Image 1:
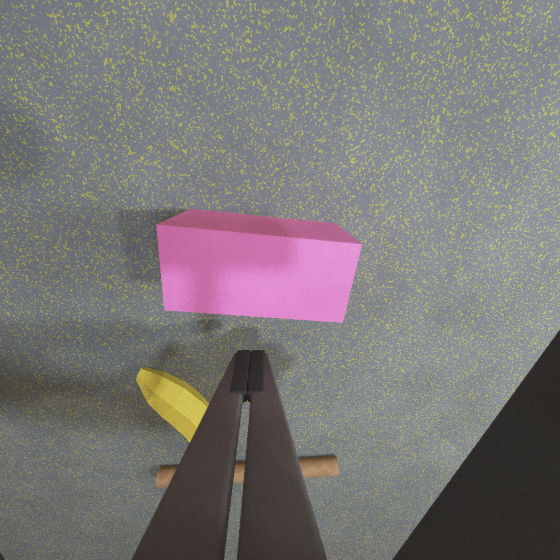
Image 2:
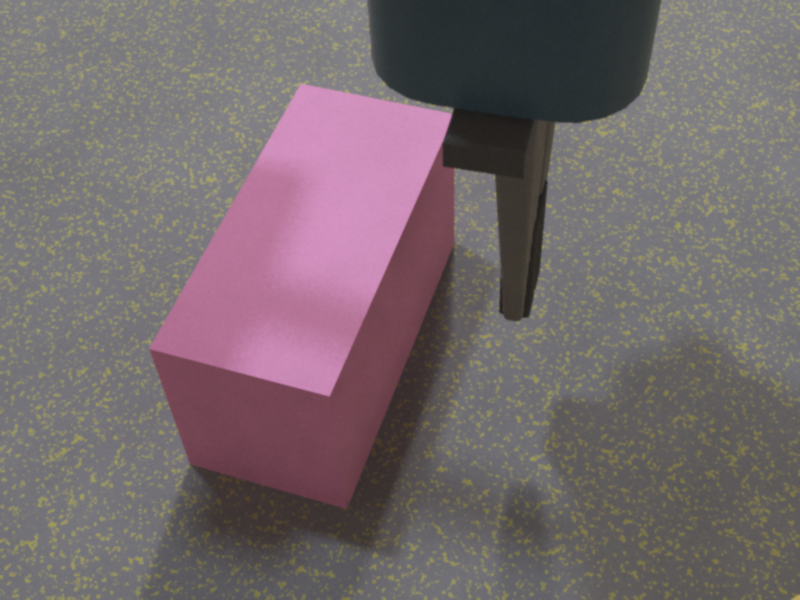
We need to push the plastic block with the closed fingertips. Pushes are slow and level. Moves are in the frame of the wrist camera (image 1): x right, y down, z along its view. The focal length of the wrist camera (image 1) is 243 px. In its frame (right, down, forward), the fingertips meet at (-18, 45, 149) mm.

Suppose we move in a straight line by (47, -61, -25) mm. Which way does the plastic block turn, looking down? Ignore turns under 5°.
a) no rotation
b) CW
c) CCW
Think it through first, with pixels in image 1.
The push goes from (251, 354) to (337, 249).
In image 1, it goes mostly up.
The center of mass is at (260, 261). Projected to the push's height, it's at (259, 273).
The push's line passes right of the center of mass.
Pushing up, right of the center of mass, turns it counterclockwise.
Answer: c
